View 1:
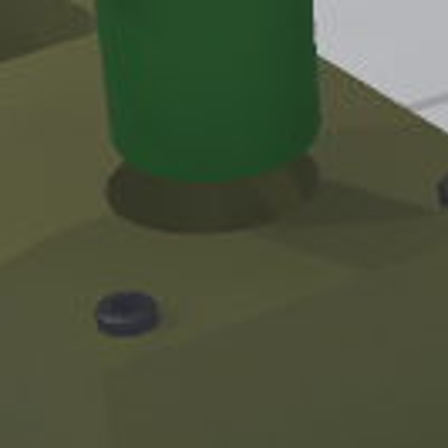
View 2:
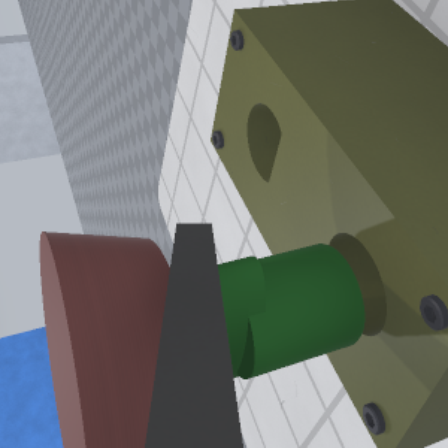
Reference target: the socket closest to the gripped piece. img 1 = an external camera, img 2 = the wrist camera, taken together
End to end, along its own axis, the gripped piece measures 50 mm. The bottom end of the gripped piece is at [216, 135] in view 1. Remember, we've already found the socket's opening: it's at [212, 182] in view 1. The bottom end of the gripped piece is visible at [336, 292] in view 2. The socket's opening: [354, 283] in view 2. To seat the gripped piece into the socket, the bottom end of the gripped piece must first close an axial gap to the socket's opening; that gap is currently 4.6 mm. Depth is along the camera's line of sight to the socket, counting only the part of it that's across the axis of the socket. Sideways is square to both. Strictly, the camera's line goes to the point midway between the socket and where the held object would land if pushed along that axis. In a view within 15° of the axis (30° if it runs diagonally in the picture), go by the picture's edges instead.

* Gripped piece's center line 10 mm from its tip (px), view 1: [205, 22]
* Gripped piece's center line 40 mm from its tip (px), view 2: [122, 353]
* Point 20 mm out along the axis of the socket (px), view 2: [258, 310]
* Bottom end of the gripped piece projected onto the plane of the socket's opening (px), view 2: [357, 286]
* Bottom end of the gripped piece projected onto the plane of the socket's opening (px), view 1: [221, 185]
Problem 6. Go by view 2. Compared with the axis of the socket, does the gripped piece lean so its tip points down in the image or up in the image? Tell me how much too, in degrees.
0°
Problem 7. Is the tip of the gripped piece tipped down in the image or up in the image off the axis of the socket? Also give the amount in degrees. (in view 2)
0°
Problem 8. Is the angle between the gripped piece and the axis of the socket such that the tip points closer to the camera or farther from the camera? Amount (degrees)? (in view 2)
0°
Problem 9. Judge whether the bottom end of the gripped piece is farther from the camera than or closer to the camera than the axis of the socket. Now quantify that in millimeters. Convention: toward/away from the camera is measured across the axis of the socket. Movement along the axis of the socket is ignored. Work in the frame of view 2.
Closer, 0.7 mm
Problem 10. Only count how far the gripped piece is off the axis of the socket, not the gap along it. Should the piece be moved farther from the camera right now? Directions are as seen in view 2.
Yes
